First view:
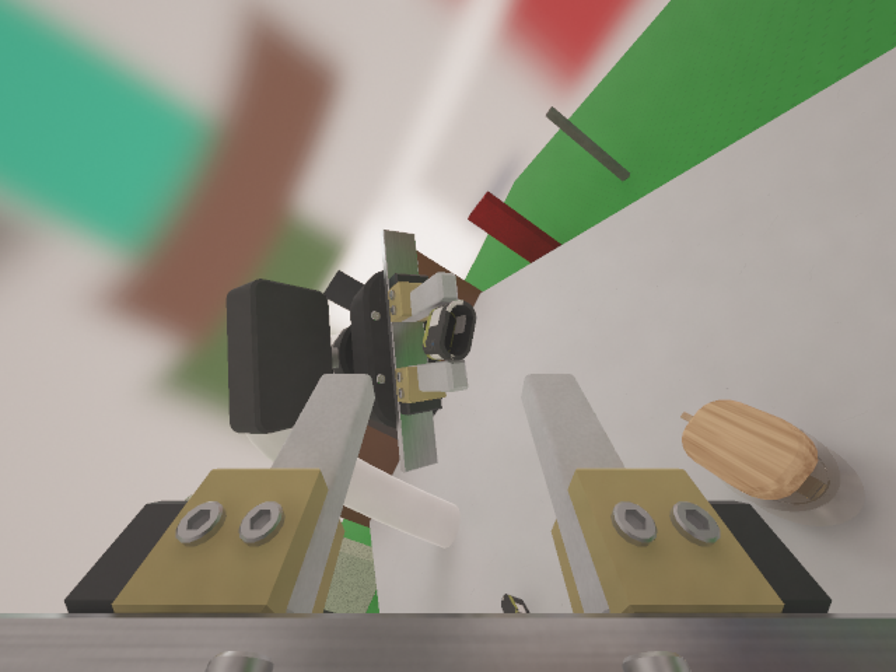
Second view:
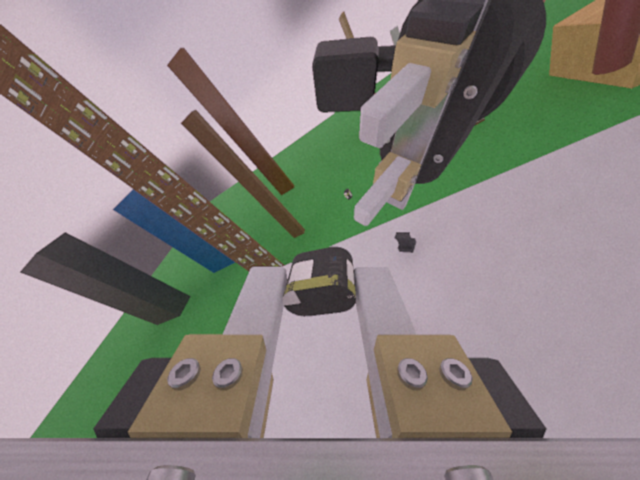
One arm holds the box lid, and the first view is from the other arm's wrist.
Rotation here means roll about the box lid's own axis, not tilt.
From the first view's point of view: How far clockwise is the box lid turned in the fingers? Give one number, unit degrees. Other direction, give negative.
18

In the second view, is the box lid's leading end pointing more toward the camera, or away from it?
away
